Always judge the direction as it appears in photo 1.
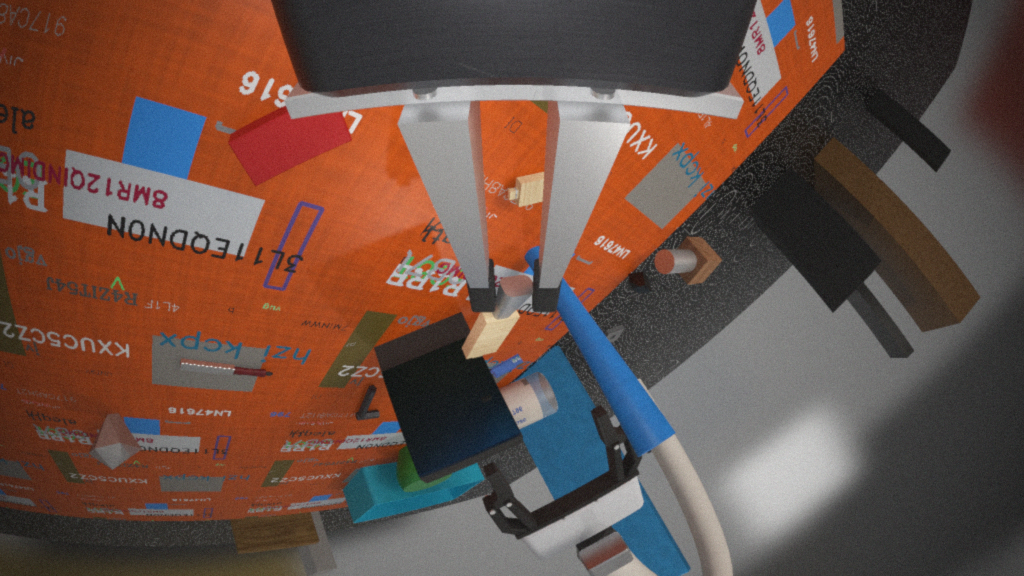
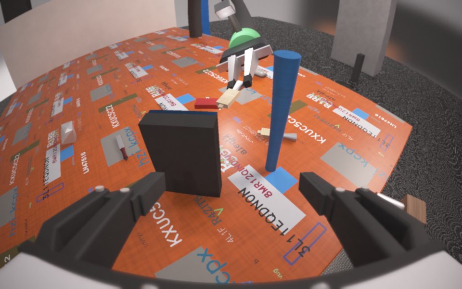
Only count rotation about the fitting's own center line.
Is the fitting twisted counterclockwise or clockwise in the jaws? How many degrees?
counterclockwise, 25°

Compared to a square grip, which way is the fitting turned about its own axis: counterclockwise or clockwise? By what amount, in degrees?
counterclockwise, 25°
